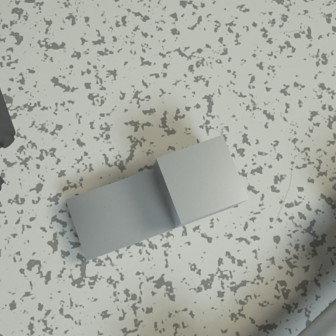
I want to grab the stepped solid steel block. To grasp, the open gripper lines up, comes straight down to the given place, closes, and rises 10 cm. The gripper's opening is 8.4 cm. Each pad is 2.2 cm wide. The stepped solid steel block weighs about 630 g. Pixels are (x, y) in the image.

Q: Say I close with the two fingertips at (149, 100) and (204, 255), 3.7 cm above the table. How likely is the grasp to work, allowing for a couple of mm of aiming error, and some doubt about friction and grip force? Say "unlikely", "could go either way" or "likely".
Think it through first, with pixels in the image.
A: Way in: clear.
The fingers overlap it by 0.5 cm from their tips.
Width at the pads: 3.5 cm
Once gripped, the pads press on it head-on.
Weight: about 630 g
Center of mass: (169, 195), 0.4 cm horizontally from the middle of where it's gripped
The pads can hold that.
Answer: likely
